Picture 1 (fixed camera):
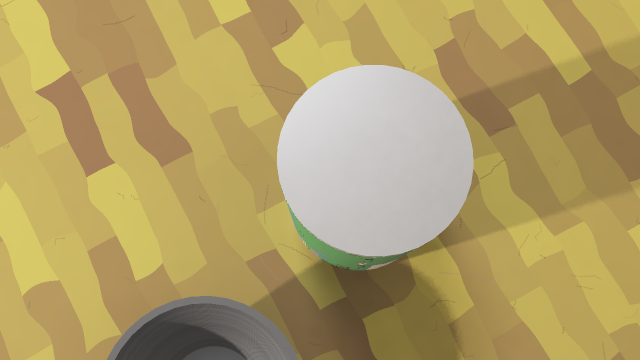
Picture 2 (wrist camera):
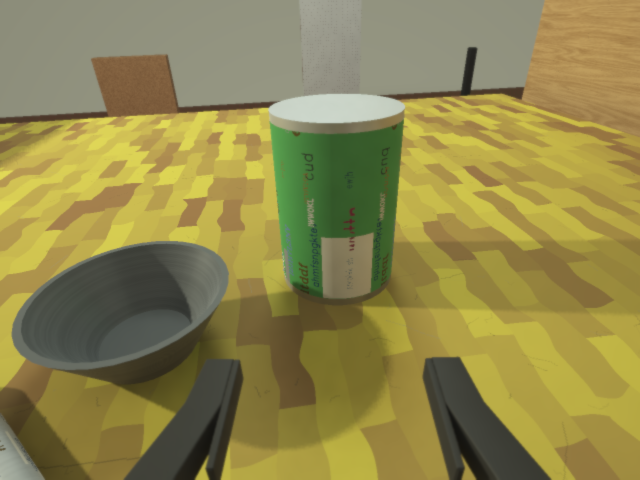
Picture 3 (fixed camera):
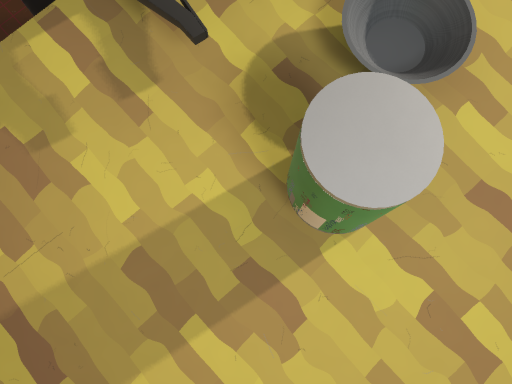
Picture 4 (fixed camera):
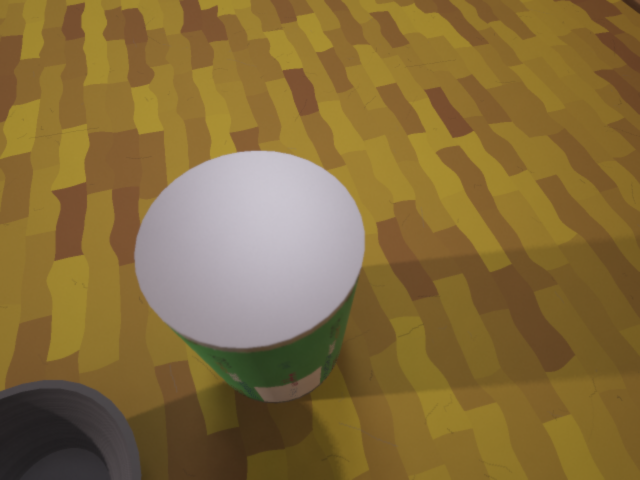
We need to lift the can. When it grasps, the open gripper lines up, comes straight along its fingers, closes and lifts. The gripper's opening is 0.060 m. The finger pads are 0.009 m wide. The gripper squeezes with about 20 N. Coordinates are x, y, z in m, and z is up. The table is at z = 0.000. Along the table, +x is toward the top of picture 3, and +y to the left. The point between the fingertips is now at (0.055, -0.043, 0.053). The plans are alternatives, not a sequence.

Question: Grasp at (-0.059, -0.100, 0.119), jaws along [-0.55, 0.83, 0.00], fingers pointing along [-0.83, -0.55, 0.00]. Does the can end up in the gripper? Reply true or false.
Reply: false

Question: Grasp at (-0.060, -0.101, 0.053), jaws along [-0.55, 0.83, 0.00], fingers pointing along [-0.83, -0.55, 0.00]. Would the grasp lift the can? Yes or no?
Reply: No

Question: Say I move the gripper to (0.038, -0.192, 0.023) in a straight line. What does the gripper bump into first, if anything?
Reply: The bowl

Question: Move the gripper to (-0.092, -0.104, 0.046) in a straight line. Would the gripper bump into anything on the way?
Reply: Yes.
